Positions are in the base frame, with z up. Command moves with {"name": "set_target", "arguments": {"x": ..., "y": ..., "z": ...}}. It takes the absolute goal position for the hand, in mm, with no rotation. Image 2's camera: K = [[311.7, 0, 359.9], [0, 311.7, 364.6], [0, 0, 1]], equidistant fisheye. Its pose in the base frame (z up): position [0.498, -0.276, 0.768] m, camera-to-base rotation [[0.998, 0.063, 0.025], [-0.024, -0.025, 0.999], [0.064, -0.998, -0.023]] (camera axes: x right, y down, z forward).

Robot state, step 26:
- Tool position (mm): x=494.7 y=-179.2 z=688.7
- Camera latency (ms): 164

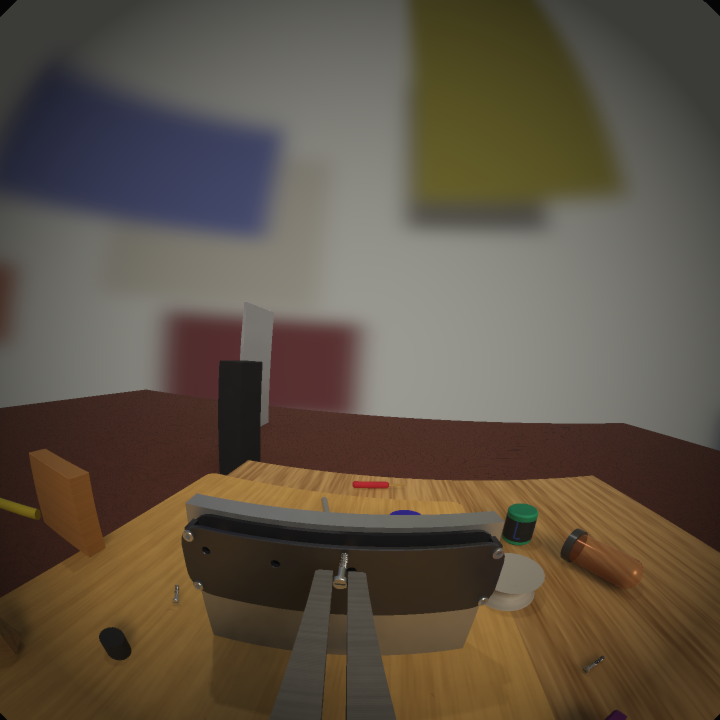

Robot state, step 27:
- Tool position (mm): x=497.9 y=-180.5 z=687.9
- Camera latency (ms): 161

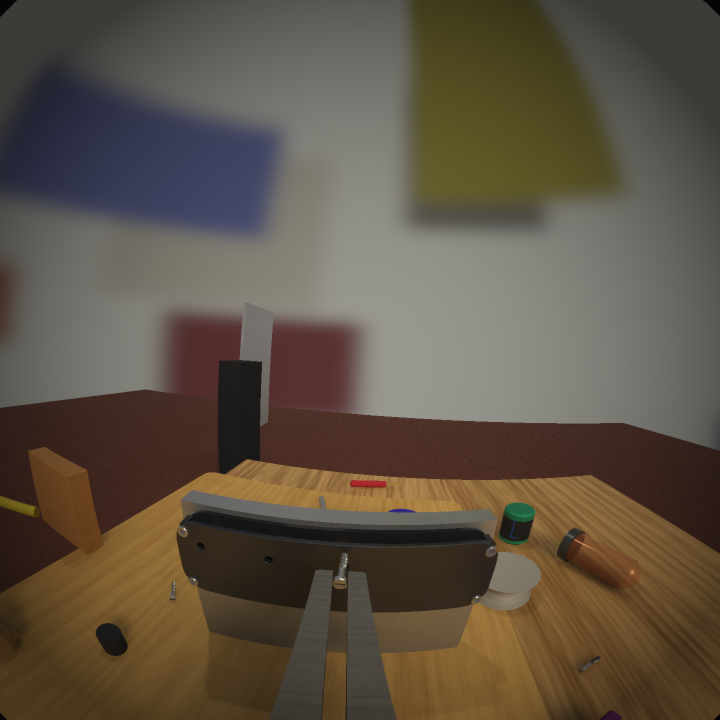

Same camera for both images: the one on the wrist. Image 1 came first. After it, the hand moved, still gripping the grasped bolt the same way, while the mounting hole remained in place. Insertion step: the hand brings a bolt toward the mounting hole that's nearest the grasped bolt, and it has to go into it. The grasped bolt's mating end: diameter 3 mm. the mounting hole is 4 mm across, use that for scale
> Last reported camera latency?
161 ms

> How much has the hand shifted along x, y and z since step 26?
x=3.2 y=-1.3 z=-0.8
